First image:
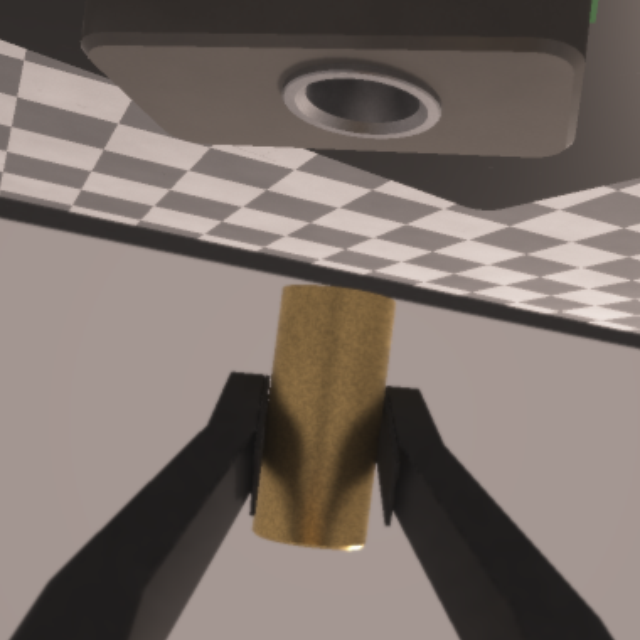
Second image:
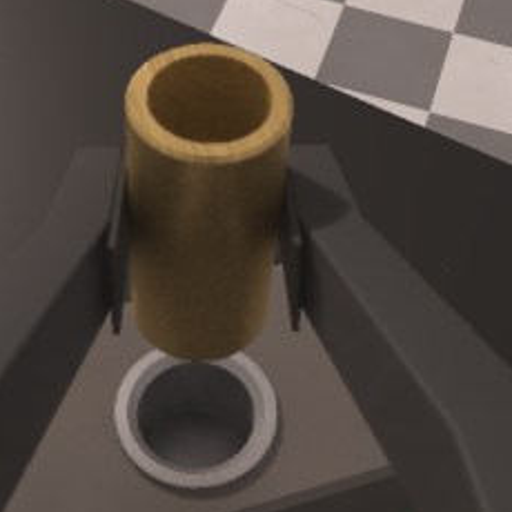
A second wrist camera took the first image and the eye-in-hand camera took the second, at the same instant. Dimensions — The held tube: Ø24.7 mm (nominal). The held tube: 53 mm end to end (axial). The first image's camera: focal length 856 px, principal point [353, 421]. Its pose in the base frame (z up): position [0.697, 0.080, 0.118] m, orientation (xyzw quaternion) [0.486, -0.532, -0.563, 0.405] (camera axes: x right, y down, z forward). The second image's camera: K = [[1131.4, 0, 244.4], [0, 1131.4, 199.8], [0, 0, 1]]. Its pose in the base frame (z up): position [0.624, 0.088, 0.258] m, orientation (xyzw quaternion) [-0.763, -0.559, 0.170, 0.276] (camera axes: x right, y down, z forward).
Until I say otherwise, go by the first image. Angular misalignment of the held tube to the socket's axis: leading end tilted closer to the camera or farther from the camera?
closer
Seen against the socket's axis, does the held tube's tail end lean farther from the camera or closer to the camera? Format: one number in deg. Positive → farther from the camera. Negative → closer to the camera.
2.1
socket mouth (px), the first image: [361, 108]
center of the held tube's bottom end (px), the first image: [339, 296]
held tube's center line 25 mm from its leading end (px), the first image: [324, 411]
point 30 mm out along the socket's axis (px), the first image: [345, 244]
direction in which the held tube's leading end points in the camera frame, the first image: [0.13, -0.99, 0.00]
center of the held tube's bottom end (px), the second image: [200, 303]
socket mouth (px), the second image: [196, 409]
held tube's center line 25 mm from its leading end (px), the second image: [204, 217]
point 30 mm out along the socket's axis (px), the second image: [199, 335]
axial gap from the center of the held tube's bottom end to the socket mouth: 41.2 mm
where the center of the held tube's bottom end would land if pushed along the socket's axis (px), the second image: [196, 409]
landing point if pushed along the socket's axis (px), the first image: [361, 108]
